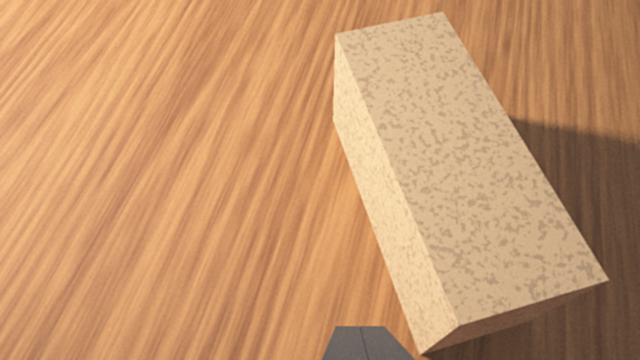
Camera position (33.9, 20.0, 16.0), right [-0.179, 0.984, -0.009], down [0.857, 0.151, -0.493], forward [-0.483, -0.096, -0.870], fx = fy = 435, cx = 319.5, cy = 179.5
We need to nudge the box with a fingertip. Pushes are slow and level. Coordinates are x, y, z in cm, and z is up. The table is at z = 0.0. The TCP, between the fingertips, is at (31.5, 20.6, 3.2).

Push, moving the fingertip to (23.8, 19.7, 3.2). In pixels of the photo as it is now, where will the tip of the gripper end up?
(363, 115)

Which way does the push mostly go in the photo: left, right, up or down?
up

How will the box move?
It slides, and turns clockwise by about 10° (seen from above).

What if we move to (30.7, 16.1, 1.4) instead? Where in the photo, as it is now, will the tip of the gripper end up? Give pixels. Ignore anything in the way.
(225, 295)

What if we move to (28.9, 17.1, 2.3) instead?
(265, 242)

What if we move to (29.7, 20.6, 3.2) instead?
(367, 275)
